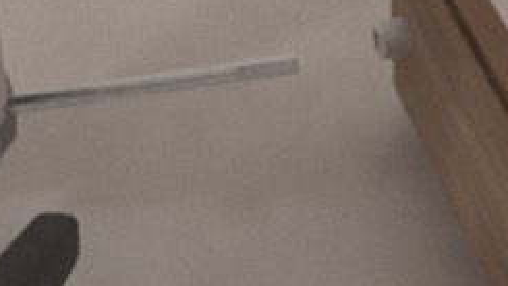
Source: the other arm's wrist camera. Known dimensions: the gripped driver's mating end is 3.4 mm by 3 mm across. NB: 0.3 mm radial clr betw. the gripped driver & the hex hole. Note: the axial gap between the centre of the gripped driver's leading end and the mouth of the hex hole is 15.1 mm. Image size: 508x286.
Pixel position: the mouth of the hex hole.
(376, 40)

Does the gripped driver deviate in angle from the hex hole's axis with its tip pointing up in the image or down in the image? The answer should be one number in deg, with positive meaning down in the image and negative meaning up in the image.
3

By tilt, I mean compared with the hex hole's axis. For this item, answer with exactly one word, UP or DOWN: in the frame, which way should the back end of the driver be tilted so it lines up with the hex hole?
DOWN

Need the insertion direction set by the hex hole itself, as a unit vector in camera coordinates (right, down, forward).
[0.97, -0.19, 0.18]

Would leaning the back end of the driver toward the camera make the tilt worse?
No

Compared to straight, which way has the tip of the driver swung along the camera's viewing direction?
Toward the camera

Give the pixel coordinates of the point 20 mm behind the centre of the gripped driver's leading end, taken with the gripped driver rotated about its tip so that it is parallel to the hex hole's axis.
(179, 87)

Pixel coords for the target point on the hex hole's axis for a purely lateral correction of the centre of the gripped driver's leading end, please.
(292, 57)

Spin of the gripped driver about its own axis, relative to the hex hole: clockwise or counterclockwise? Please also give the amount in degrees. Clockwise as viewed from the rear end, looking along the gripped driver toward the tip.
Hard to tell from this view: somewhere between 31 deg clockwise and 17 deg counterclockwise. I'd look again from closer, or from another side.

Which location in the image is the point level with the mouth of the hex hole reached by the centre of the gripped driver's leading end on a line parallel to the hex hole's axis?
(382, 46)

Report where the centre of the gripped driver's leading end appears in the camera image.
(296, 63)

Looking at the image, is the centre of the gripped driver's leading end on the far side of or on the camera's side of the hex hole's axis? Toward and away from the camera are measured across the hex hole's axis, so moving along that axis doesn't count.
camera's side

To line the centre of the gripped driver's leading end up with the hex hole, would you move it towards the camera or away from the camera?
away
